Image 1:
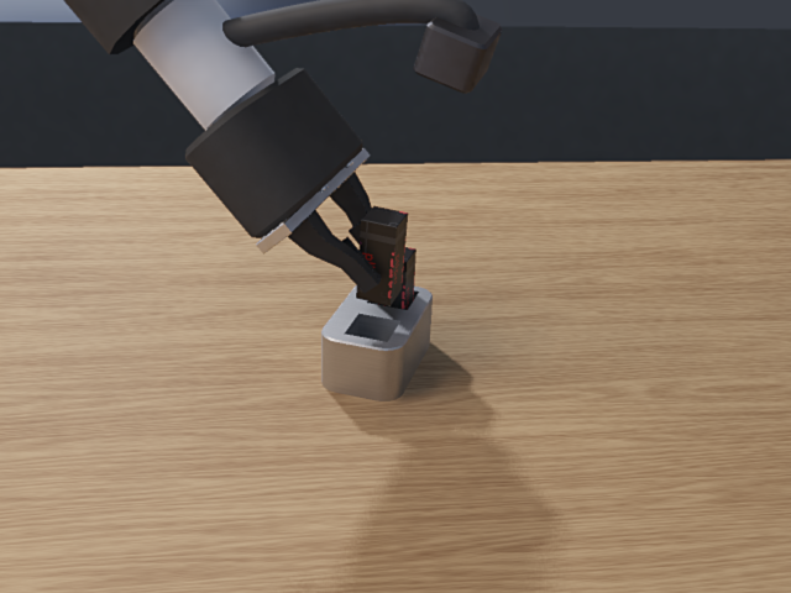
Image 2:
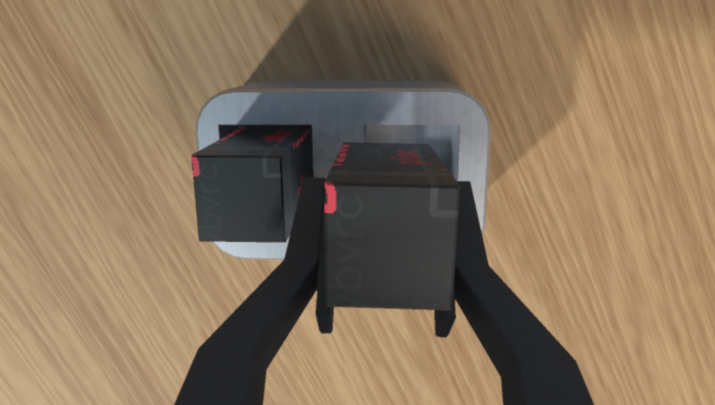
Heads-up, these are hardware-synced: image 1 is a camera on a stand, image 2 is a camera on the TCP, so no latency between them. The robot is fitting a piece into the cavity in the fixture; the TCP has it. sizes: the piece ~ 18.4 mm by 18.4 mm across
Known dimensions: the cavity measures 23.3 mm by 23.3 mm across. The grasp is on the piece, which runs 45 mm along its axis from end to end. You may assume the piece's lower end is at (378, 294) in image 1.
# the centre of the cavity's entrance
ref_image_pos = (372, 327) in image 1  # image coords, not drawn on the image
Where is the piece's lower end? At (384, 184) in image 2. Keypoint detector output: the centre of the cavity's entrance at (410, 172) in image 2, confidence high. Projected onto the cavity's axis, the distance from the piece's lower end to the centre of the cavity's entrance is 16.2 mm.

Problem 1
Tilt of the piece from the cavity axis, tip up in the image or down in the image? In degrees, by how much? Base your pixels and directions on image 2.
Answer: 2.6° down

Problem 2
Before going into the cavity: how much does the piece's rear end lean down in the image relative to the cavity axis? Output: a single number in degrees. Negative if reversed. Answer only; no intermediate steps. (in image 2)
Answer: -2.6

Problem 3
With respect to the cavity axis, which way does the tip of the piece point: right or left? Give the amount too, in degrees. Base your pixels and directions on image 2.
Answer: 1.4° left

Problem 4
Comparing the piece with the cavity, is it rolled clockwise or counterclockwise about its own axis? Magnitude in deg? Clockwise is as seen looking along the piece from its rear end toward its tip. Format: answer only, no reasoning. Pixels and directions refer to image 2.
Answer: 1.3° clockwise

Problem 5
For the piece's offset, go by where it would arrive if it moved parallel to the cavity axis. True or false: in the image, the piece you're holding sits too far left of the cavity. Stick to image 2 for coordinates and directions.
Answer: True

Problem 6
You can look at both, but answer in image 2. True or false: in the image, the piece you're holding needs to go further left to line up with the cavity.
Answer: False

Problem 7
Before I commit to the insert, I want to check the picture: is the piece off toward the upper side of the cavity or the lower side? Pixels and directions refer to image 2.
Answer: It's off toward the upper side in the picture.
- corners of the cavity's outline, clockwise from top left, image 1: (358, 313), (400, 321), (387, 342), (343, 333)
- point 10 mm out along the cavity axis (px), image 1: (373, 310)
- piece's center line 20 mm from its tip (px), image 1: (381, 260)
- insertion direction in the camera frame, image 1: [-0.04, 0.88, 0.47]
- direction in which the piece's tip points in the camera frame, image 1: [-0.07, 0.86, 0.50]
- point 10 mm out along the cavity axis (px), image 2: (412, 181)
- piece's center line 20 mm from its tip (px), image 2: (386, 206)
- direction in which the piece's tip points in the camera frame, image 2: [0.03, -0.23, 0.97]
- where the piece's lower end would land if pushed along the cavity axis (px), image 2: (385, 168)
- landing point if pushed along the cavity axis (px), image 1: (377, 322)
